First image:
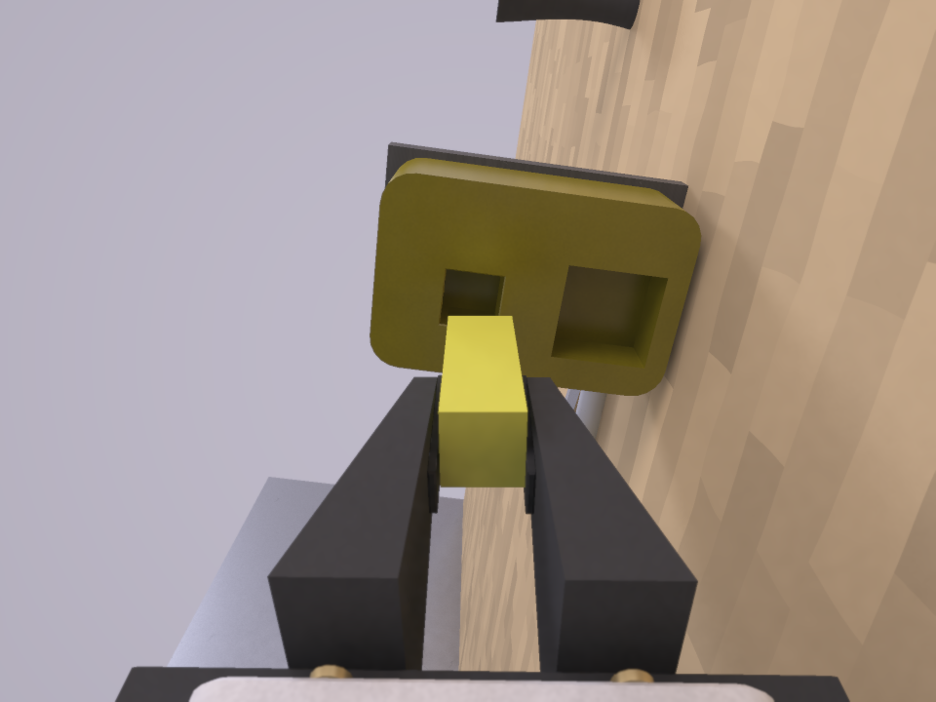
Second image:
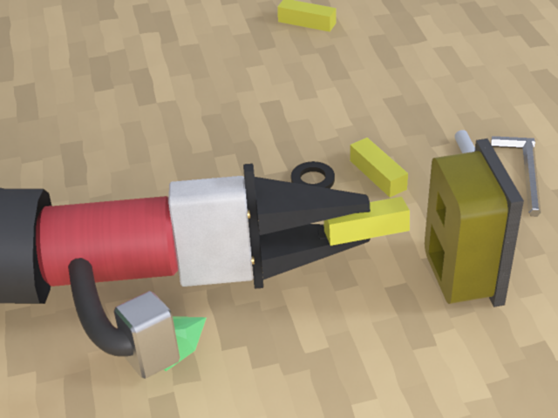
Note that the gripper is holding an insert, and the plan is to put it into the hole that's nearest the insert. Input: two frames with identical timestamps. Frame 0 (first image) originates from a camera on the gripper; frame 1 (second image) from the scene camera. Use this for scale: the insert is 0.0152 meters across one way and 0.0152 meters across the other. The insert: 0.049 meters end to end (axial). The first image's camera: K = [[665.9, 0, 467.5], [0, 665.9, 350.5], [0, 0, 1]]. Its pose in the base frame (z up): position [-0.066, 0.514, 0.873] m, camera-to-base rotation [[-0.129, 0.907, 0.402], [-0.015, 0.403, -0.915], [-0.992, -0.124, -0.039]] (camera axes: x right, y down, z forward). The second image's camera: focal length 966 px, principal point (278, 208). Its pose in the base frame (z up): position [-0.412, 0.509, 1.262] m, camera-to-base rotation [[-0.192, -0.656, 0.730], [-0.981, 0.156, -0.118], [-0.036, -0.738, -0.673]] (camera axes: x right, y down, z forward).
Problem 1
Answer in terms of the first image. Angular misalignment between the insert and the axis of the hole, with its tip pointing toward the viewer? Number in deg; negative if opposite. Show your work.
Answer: If it were straight, the insert would be seen about 23° from end-on
It's seen about 22° from end-on
Its rear end leans 23 - 22 = 1° toward the viewer, so its tip points away from the viewer
Final answer: -1

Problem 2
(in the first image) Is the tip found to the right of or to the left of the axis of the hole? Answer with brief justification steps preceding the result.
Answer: Tip at (480, 345), hole at (471, 301)
Gap along the axis ≈ 20.7 mm
Pushed straight in, it lands at (479, 315)
Its miss has a component of 8.5 px to the right
Scale that way ≈ 3.7 px/mm
Offset = 8.5 / 3.7 = 2.3 mm
Final answer: right

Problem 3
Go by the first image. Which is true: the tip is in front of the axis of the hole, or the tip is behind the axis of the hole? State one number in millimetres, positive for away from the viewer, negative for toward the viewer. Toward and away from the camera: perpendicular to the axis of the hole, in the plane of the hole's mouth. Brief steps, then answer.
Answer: The first image: tip at (480, 345), hole at (471, 301)
The second image: tip at (405, 213), hole at (440, 208)
Let g be the gap along the axis, d the offset away from the first image's camera, and s the offset to the right in the first image
s ≈ 2.3 mm
In the first image it looks 10.6 mm out along the axis: 0.33 g + 0.94 d - 0.02 s = 10.6
In the second image it looks 21.1 mm out along the axis: 0.96 g + 0.22 d + 0.17 s = 21.1
Solving: g = 20.6 mm, d = 4.1 mm
Final answer: 4.1

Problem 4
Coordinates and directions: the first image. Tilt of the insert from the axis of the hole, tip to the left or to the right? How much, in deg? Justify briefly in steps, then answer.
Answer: Tip at (480, 345)
30 mm back along its center line: (481, 401)
If it were straight, that would be at (480, 404)
The difference has a component of 1.1 px to the right
At about 4.97 px/mm, that's 1.1 / 4.97 = 0.2 mm
Its rear end leans asin(0.2 / 30) = 0° that way
Final answer: 0 degrees

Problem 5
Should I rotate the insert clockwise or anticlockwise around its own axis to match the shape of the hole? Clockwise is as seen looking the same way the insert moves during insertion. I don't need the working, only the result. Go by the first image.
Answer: clockwise
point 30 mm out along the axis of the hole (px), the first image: (470, 345)
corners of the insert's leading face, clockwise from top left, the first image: (448, 315), (511, 315), (510, 373), (449, 373)
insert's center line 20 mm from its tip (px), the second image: (373, 219)
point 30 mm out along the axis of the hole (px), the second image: (392, 216)
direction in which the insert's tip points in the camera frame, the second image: [0.98, -0.17, 0.13]
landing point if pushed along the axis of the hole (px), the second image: (438, 208)

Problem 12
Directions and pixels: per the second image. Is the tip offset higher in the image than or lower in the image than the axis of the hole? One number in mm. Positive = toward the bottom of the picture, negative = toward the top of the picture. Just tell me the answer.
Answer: -0.6

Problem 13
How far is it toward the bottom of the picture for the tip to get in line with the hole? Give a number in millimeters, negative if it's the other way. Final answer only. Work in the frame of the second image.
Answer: 0.6
